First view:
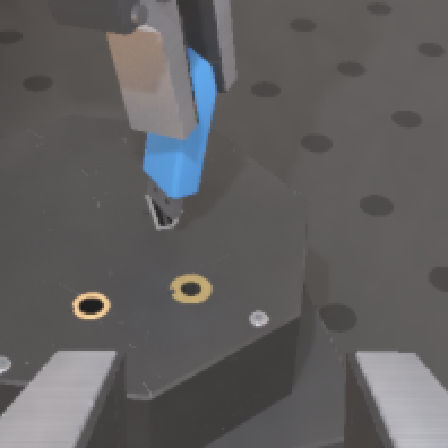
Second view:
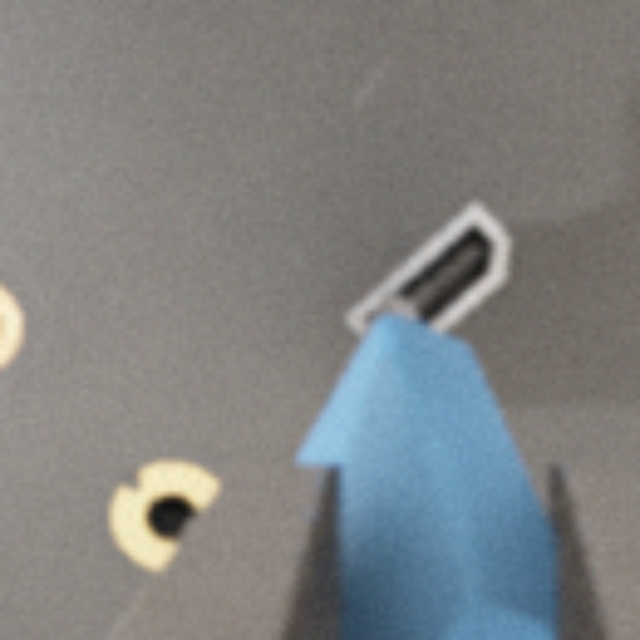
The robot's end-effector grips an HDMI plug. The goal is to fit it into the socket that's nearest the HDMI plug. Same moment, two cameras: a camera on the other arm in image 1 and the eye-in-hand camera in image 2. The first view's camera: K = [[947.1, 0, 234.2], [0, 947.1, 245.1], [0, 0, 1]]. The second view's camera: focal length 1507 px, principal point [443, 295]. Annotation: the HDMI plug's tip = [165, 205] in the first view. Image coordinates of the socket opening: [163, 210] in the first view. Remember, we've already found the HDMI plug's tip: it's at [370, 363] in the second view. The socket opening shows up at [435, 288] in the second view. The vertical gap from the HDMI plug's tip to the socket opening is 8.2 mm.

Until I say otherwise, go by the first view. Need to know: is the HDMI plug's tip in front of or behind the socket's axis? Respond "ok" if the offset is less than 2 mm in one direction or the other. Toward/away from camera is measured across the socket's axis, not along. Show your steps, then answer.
The first view: tip at [165, 205], socket at [163, 210]
The second view: tip at [370, 363], socket at [435, 288]
Let g be the gap along the axis, d the offset away from the first view's camera, and s the offset to the right in the first view
s ≈ 0.8 mm
In the first view it looks 1.4 mm out along the axis: 0.78 g + 0.63 d = 1.4
In the second view it looks -7.4 mm across the axis (right is positive): 0.95 d + 0.3 s = -7.4
Solving: g = 8.3 mm, d = -8.0 mm
=> in front

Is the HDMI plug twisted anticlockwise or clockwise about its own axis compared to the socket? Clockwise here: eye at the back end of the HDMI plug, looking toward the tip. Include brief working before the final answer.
Across its tip, its midline runs from [159, 207] to [172, 203]
Matched to the socket, that would run from [158, 205] to [173, 205]
So it's rolled about 20° anticlockwise
=> anticlockwise

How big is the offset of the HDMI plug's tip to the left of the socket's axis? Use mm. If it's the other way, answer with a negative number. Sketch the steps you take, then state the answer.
Tip at [165, 205], socket at [163, 210]
Gap along the axis ≈ 8.2 mm
Pushed straight in, it lands at [166, 227]
Its miss has a component of 2.7 px to the right
Scale that way ≈ 3.34 px/mm
Offset = 2.7 / 3.34 = 0.8 mm
=> -0.8

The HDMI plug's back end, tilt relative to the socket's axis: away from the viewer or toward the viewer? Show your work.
Tip at [165, 205]
30 mm back along its center line: [180, 117]
If it were straight, that would be at [164, 119]
The difference has a component of 2.5 px away from the viewer
At about 2.06 px/mm, that's 2.5 / 2.06 = 1.2 mm
Its back end leans asin(1.2 / 30) = 2° that way, so its tip points toward the viewer
=> away

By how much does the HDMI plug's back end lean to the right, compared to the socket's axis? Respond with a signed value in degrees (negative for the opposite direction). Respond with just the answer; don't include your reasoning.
+8

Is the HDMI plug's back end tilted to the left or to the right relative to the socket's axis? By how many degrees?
8° right
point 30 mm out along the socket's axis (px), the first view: [161, 128]
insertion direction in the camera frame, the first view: [-0.03, 0.75, 0.66]
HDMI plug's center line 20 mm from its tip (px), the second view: [403, 470]
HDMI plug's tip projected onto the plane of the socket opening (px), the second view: [368, 335]
